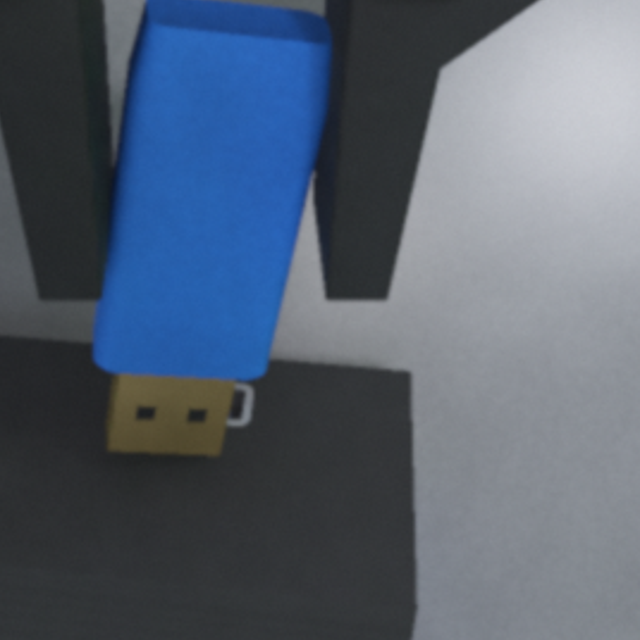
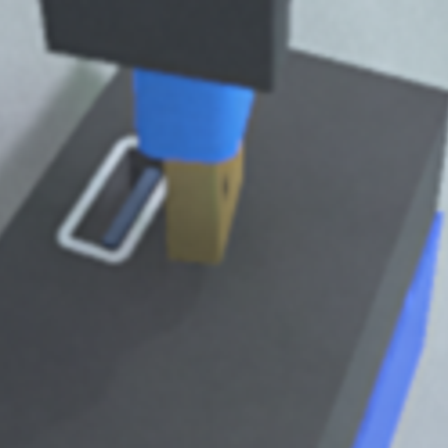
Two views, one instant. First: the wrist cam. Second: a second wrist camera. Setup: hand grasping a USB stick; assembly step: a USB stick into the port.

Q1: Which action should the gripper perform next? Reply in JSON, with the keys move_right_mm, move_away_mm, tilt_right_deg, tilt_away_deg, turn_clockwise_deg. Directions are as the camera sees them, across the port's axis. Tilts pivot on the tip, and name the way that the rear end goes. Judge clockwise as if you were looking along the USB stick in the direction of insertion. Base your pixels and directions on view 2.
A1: {"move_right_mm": -7.3, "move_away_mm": 5.3, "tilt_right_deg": 1, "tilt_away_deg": -10, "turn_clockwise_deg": 13}

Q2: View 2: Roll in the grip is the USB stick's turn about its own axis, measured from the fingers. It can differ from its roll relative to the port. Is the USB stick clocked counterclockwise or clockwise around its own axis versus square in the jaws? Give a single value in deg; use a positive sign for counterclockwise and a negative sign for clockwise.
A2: +6
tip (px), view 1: (162, 439)
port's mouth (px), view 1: (190, 400)
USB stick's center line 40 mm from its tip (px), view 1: (223, 106)
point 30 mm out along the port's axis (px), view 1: (187, 182)
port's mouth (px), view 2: (123, 196)
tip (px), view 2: (206, 217)
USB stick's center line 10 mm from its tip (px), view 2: (204, 122)
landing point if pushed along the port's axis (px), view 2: (206, 238)
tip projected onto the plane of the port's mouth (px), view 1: (163, 457)

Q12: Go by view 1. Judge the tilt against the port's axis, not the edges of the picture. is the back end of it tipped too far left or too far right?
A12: right

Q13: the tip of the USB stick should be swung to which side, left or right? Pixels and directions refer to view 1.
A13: right

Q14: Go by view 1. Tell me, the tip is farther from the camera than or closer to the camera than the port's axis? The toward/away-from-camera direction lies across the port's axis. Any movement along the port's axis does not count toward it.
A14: closer
